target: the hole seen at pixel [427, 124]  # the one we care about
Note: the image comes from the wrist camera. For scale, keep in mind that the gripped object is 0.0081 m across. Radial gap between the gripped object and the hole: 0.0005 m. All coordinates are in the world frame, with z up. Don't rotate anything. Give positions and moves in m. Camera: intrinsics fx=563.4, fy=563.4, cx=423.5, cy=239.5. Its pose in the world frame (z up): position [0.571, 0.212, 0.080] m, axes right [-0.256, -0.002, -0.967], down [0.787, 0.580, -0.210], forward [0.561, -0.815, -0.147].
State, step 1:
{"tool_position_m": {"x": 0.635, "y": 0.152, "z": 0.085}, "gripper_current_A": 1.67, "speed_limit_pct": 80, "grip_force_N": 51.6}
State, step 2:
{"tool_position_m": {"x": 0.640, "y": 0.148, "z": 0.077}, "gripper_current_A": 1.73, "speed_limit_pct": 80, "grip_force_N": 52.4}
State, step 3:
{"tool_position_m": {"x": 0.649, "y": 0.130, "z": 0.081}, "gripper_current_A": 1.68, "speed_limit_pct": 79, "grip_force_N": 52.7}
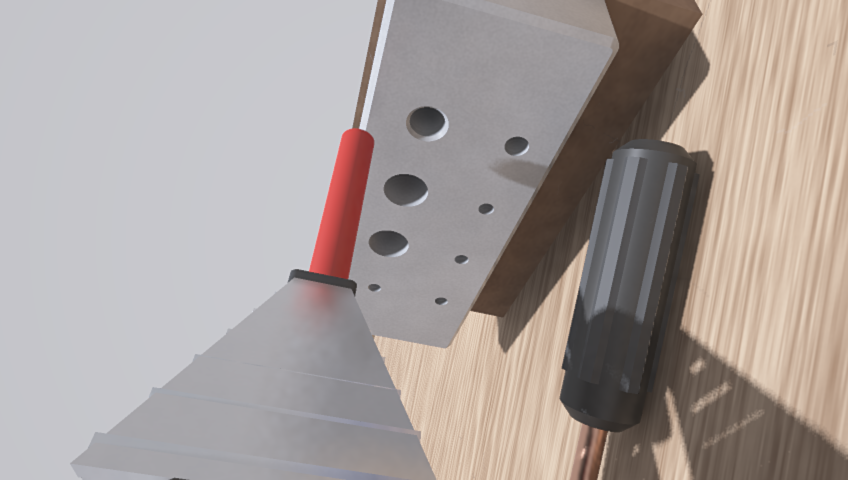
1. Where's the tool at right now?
{"x": 0.649, "y": 0.130, "z": 0.081}

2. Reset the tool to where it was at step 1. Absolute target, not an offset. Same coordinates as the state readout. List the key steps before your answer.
Now at {"x": 0.649, "y": 0.130, "z": 0.081}
Move by {"x": -0.014, "y": 0.022, "z": 0.004}
x: 0.649 - 0.014 = 0.635
y: 0.130 + 0.022 = 0.152
z: 0.081 + 0.004 = 0.085
=> {"x": 0.635, "y": 0.152, "z": 0.085}

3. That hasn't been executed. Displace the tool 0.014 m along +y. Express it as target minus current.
{"x": 0.000, "y": 0.014, "z": 0.000}

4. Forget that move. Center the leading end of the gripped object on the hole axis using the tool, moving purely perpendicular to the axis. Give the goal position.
{"x": 0.646, "y": 0.131, "z": 0.065}
